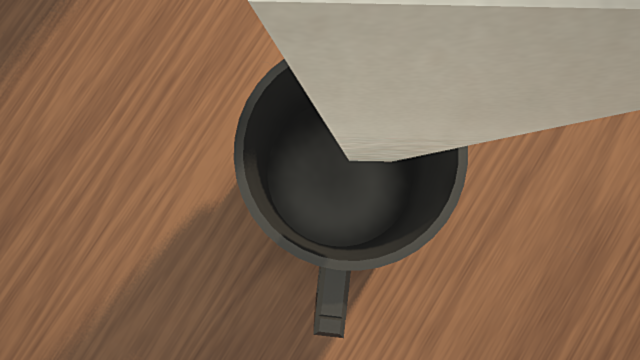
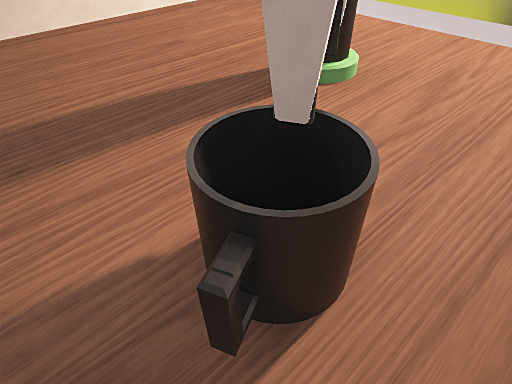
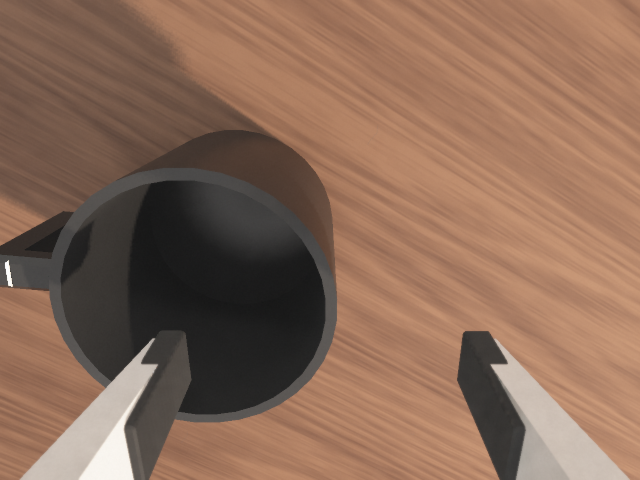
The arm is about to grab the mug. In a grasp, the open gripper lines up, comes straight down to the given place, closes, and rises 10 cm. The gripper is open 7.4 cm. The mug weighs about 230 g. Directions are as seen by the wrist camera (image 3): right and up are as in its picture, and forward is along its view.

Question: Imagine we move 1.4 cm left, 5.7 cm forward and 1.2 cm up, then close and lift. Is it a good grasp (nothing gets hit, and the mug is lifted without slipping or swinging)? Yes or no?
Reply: Yes

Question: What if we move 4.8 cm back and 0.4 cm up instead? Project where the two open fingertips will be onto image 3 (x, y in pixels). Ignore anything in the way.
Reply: (107, 404) and (546, 405)

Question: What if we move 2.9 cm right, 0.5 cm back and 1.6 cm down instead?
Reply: (294, 421) and (577, 422)

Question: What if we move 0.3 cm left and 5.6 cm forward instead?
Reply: (222, 320) and (409, 320)

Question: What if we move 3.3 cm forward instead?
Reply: (216, 331) and (429, 331)

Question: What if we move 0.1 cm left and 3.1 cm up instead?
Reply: (184, 242) and (455, 242)

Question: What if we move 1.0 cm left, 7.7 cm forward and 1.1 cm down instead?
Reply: (217, 336) and (384, 336)

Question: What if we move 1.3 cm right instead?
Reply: (235, 356) and (506, 356)
